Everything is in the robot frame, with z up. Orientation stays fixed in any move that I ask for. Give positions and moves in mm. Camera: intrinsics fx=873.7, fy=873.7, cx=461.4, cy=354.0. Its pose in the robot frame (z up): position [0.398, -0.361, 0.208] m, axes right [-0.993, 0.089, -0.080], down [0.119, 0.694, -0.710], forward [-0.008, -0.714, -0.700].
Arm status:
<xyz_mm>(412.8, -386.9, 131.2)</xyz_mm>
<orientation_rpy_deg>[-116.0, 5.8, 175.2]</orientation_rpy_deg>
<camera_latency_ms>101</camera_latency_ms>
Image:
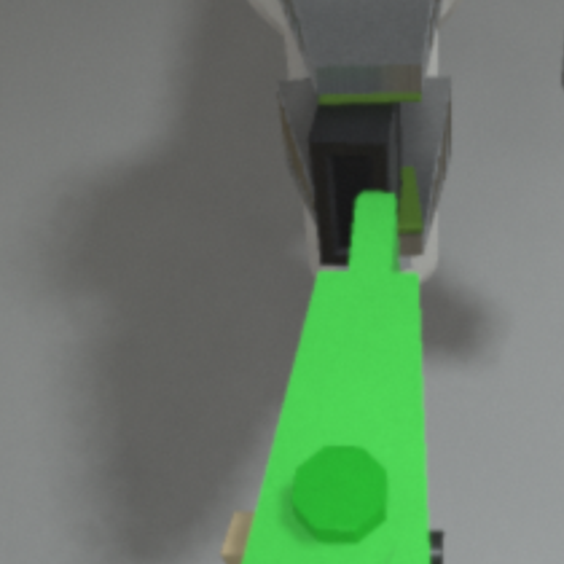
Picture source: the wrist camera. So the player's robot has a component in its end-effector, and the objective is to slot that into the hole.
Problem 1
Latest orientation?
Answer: [-116.0, 5.8, 175.2]

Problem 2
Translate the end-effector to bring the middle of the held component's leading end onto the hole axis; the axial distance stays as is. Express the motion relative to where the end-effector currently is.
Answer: (6.7, 0.0, -7.6)
